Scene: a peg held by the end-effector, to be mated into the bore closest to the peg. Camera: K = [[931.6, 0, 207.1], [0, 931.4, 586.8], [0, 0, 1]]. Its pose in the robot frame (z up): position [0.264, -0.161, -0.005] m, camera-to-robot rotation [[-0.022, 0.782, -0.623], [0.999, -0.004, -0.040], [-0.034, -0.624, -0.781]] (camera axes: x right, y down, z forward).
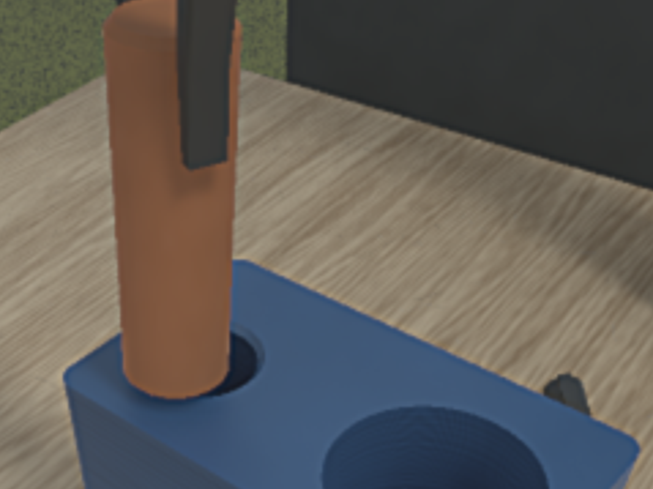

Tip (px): [175, 371]
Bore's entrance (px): [200, 356]
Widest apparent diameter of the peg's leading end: 90 px
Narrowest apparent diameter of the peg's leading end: 53 px
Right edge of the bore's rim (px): [257, 352]
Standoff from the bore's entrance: 3 mm
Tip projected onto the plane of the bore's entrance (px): [176, 380]
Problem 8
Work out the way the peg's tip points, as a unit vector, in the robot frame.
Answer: [0.05, -0.05, -1.00]
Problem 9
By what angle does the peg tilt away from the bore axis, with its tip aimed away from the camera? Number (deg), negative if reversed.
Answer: -2
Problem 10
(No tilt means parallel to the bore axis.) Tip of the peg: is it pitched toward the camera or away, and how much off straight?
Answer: Toward, 2°
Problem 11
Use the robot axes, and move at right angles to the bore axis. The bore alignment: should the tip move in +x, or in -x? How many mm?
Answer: -x, 11 mm
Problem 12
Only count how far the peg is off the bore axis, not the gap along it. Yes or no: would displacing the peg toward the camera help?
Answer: No
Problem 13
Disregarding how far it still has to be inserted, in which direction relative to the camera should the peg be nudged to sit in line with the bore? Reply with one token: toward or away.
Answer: away
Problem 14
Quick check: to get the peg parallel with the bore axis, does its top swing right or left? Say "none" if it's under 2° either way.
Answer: Left
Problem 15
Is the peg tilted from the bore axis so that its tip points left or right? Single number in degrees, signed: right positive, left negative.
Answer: -3
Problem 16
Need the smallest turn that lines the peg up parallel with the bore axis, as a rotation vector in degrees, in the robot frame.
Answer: [3, 3, 0]
